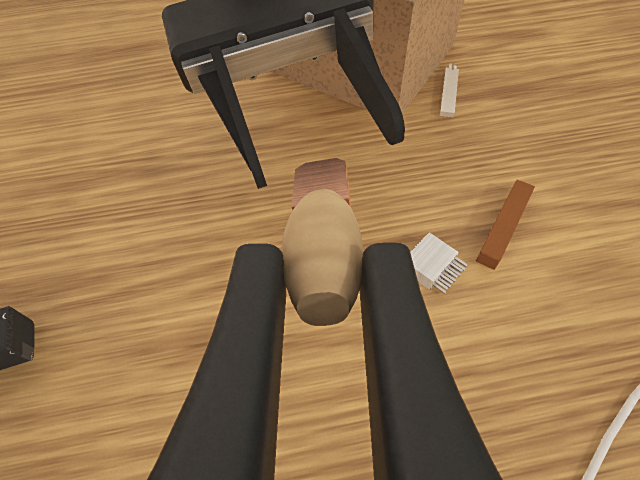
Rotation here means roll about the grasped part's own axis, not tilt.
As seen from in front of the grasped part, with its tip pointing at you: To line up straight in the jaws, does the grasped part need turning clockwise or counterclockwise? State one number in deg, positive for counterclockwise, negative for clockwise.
10

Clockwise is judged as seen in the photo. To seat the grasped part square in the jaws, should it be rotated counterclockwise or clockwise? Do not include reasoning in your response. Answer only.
Clockwise
